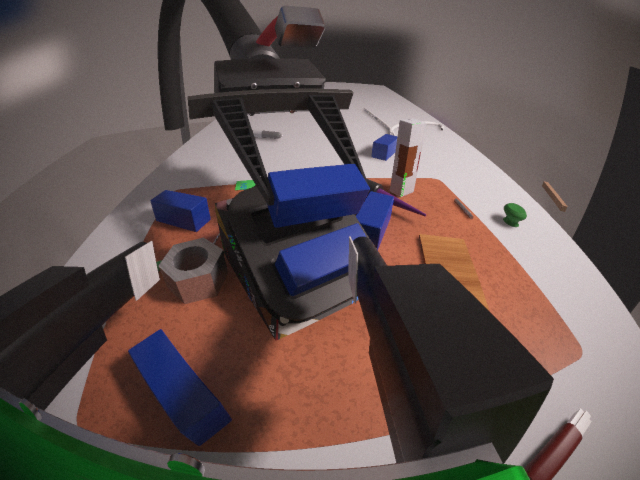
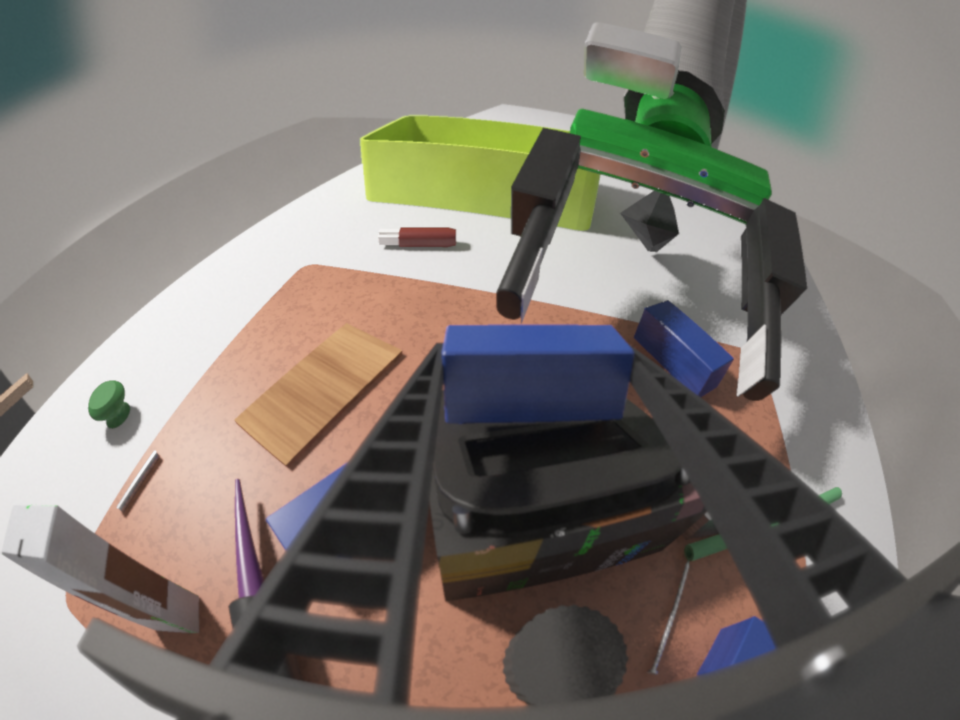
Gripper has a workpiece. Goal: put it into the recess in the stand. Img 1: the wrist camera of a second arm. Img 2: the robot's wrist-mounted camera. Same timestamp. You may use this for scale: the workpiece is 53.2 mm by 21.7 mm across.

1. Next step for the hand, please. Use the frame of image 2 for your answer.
Swing the workpiece's back end 3° left and 7° away from the camera, pivoting on its leading end. Twist it 10° counterclockwise, as seen from its back end. Move the workpiece 6.7 mm right and 2.2 mm towards the camera. Then slide it straight in.
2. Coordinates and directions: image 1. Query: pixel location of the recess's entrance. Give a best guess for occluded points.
(297, 214)
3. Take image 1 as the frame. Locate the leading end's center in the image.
(313, 206)
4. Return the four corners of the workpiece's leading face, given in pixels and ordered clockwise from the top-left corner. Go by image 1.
(266, 200), (344, 189), (357, 213), (275, 227)
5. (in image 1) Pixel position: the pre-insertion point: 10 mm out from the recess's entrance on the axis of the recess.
(300, 205)
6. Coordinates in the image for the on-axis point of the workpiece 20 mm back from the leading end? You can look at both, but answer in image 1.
(319, 183)
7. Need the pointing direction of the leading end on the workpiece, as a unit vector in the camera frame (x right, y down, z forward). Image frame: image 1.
[-0.20, 0.56, 0.80]
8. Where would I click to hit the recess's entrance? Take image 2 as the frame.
(553, 442)
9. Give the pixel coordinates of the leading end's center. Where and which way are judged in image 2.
(532, 404)
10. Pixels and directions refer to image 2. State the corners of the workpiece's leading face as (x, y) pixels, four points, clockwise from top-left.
(450, 389), (602, 386), (621, 419), (447, 423)
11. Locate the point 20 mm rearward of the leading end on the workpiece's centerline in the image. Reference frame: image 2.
(536, 345)
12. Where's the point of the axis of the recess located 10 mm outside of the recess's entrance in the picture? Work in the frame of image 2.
(553, 414)
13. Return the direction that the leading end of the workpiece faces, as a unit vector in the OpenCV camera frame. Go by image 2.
[0.00, 0.91, 0.42]
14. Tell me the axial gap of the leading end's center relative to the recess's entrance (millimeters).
12.6 mm
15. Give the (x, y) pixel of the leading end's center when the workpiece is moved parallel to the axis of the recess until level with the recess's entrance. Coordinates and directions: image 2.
(532, 439)
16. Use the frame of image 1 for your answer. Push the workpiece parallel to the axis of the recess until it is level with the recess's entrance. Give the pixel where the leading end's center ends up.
(307, 217)
